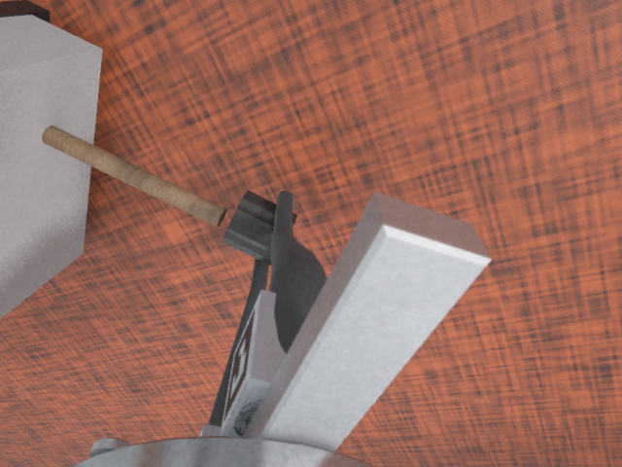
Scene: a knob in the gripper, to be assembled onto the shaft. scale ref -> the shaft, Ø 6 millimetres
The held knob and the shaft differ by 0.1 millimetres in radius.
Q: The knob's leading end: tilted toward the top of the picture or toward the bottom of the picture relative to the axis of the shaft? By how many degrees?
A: 0°
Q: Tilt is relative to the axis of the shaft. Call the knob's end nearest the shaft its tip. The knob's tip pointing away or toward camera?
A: toward
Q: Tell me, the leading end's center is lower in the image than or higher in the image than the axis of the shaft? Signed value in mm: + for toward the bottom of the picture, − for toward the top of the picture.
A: -2.3
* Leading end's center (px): (234,215)
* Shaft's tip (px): (221,218)
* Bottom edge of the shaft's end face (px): (217,227)
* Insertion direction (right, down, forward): [-0.90, -0.43, -0.01]
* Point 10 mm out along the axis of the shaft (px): (251,232)
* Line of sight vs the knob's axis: 87°
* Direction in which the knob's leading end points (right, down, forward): [-0.89, -0.44, -0.13]
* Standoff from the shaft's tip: 3.2 mm
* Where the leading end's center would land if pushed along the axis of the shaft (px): (225,211)
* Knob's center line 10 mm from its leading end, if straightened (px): (264,230)
